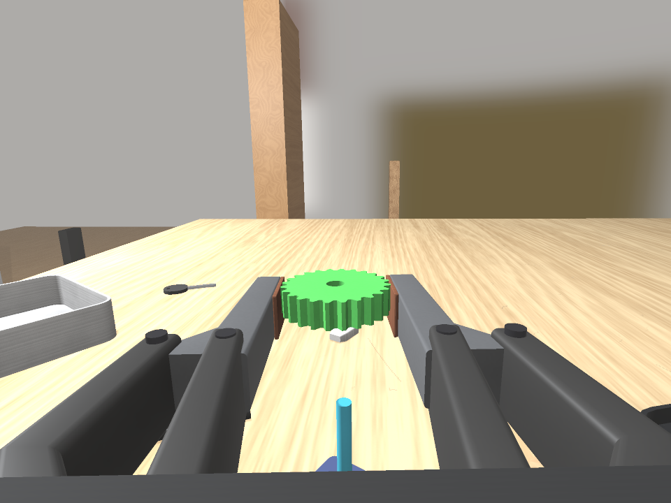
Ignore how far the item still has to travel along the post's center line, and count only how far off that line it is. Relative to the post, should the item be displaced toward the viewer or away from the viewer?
Away from the viewer
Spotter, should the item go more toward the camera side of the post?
No
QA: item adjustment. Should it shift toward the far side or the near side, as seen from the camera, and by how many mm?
Far side, 2 mm
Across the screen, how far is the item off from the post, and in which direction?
2 mm to the left
